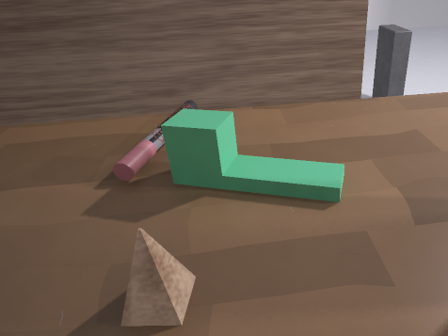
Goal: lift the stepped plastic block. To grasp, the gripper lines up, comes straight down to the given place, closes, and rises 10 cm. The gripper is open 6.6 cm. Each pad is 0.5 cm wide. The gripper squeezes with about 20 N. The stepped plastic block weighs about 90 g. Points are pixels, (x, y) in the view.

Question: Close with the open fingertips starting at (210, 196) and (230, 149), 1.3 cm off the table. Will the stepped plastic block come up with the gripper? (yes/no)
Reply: yes
